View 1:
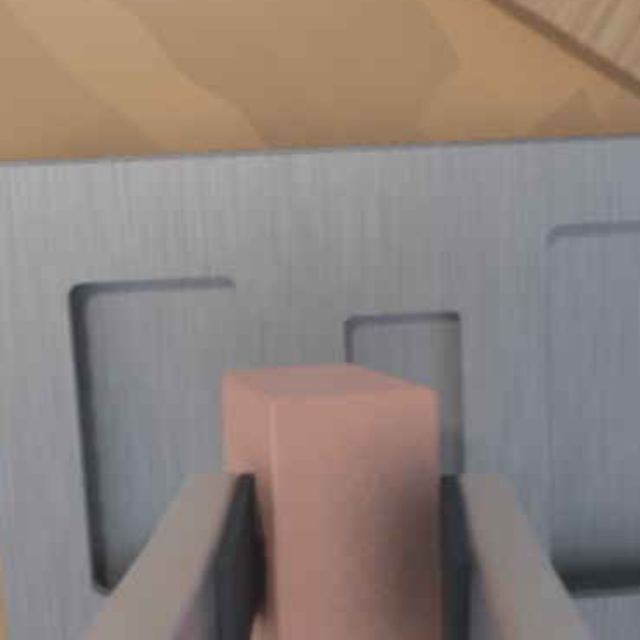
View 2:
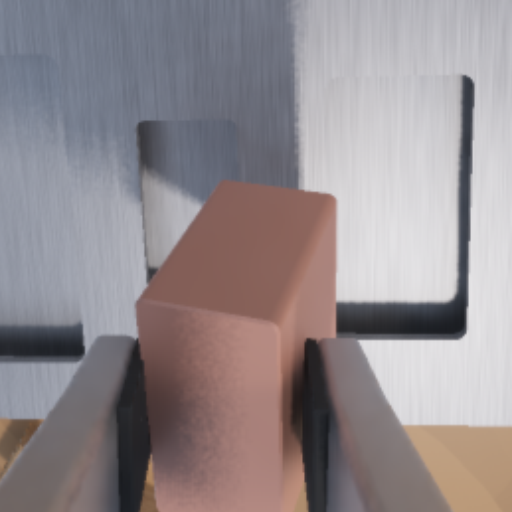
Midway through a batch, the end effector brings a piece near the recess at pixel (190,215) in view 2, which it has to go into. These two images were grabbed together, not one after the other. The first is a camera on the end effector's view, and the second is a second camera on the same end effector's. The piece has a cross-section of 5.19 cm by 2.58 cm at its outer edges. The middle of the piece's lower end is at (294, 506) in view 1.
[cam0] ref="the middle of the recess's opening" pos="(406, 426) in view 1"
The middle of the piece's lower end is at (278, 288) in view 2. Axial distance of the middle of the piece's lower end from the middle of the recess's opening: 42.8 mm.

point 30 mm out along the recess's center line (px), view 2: (173, 260)
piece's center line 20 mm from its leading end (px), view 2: (251, 346)
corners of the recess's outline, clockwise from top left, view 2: (135, 121), (235, 119), (243, 304), (148, 304)
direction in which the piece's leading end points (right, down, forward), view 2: [0.32, -0.42, 0.85]
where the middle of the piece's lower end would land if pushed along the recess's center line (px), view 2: (284, 218)
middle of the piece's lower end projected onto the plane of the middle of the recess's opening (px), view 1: (295, 427)
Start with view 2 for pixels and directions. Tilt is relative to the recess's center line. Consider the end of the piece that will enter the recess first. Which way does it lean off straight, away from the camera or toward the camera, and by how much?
Toward the camera, 14°
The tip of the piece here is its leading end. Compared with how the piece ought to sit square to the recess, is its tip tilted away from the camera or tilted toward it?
Toward it
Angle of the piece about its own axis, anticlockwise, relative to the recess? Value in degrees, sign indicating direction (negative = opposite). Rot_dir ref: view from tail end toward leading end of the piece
-2
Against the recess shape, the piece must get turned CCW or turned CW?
CCW
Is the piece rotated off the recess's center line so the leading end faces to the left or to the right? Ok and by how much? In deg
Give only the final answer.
11° right
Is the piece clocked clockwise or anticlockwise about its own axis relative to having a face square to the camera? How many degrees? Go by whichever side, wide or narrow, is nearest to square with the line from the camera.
21° anticlockwise
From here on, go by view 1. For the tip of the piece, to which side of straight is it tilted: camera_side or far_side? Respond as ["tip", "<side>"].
["tip", "far_side"]
